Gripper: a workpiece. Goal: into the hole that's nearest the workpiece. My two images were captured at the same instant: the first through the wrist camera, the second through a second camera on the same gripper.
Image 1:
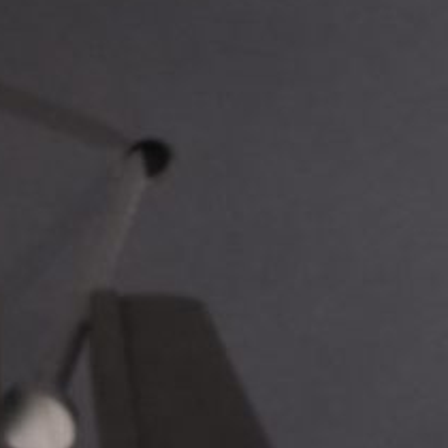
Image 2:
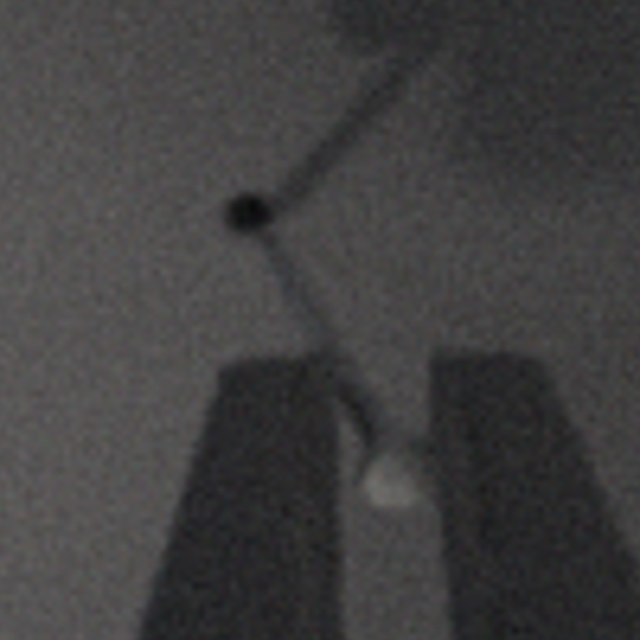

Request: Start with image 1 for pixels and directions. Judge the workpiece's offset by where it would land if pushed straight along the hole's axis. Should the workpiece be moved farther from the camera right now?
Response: Yes
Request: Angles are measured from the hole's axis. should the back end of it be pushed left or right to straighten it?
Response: right
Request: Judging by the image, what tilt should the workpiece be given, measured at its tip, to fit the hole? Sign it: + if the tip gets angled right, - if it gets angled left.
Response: -17°
